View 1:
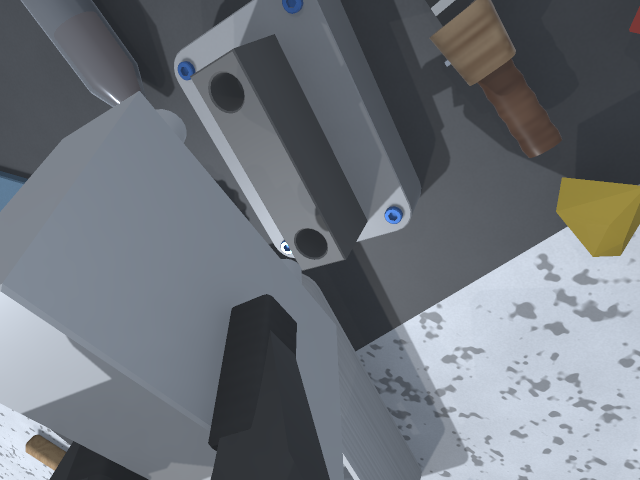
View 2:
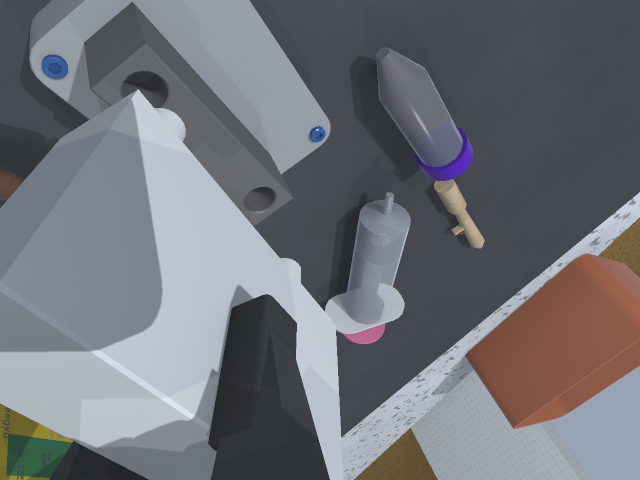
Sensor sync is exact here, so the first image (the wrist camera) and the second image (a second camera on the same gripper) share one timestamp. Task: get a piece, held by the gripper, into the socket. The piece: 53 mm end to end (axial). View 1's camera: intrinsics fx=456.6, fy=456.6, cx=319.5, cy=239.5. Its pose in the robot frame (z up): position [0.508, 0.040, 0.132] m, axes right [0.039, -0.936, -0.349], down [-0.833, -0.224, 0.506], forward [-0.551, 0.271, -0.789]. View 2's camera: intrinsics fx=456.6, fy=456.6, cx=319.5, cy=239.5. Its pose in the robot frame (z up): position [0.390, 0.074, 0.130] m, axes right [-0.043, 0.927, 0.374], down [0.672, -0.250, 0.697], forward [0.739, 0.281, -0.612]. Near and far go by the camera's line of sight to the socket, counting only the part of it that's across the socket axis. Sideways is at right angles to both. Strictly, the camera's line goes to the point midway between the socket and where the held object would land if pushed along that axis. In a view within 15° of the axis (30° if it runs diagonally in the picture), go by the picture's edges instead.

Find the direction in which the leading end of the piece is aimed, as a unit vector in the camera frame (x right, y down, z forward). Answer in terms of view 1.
[-0.01, -0.65, 0.76]
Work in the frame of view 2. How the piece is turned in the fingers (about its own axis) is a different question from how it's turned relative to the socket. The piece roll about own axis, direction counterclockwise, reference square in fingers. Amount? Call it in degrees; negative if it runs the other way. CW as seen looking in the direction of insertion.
0
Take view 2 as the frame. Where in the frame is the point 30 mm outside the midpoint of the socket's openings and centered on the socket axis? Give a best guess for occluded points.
[245, 242]
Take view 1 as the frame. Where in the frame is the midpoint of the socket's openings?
[271, 173]
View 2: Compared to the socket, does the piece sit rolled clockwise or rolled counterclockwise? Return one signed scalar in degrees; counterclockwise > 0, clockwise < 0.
-1
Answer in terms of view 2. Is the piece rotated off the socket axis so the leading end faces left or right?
Right
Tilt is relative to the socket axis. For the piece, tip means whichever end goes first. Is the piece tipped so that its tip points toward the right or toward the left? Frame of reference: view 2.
Its tip points toward the right.
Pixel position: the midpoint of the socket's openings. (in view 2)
[211, 155]
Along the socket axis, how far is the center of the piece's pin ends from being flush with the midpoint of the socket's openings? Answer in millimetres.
19.0 mm
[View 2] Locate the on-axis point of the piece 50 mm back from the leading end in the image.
[182, 430]
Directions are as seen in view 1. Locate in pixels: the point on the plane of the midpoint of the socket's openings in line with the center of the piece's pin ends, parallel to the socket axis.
[271, 173]
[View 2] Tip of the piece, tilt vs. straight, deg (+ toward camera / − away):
-11°
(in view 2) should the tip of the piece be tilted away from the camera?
no
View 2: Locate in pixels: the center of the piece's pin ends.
[232, 206]
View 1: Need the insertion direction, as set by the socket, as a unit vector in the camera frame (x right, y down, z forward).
[0.35, -0.51, 0.79]
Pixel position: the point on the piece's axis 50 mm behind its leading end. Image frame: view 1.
[183, 431]
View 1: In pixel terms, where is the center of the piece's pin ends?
[232, 207]
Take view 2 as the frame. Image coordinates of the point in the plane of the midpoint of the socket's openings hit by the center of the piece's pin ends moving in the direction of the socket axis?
[211, 155]
